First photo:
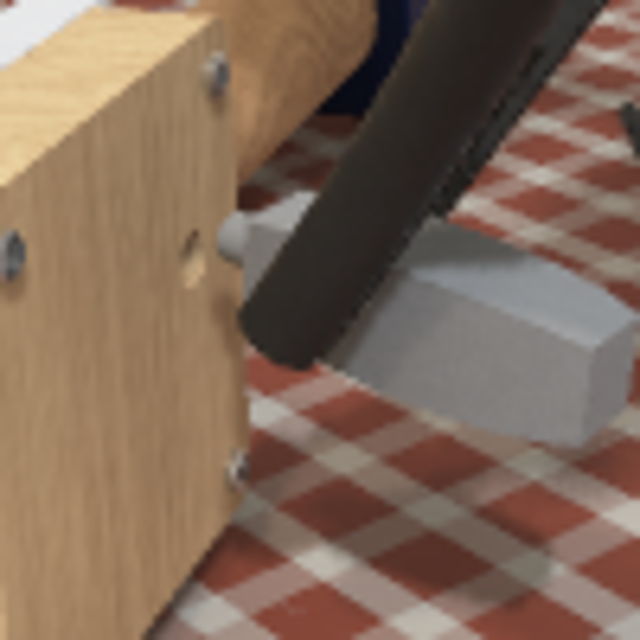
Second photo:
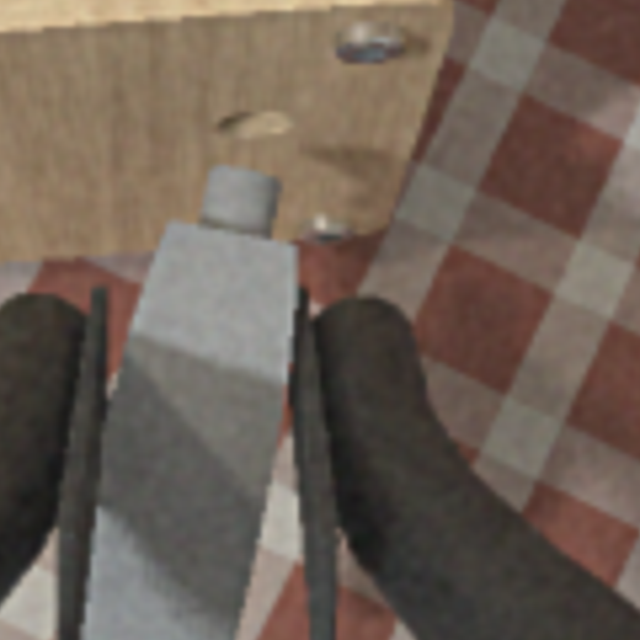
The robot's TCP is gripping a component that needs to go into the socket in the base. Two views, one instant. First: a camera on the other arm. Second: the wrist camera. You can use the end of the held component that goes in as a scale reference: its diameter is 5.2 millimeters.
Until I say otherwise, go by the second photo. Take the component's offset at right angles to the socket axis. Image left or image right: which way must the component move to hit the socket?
Image right

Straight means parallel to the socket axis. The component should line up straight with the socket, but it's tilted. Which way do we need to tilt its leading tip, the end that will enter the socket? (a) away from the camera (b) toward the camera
a

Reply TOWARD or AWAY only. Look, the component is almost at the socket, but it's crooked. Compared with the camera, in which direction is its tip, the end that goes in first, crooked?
TOWARD

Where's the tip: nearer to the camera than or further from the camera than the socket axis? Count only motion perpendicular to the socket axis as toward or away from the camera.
Nearer

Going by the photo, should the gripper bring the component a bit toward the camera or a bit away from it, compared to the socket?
A bit away from the camera, 3.6 mm.

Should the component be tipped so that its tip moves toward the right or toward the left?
Its tip should move toward the left.
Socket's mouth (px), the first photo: [192, 259]
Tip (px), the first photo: [231, 236]
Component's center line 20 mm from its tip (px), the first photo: [397, 299]
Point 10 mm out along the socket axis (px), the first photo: [284, 270]
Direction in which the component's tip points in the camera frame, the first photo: [-0.79, -0.31, 0.53]
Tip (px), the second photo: [246, 176]
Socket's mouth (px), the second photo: [252, 124]
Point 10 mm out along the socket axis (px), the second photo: [264, 258]
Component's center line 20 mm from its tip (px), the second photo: [188, 456]
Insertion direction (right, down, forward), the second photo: [-0.07, -0.97, 0.22]
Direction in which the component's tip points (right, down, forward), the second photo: [0.20, -0.97, 0.11]
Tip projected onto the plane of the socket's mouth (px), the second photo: [240, 110]
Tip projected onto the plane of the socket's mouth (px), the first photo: [186, 231]

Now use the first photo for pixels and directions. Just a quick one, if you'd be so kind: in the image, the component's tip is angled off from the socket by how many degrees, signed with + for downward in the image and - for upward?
-12°

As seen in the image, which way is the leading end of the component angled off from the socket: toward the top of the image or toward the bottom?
top

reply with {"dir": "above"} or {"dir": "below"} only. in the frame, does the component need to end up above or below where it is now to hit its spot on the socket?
{"dir": "below"}
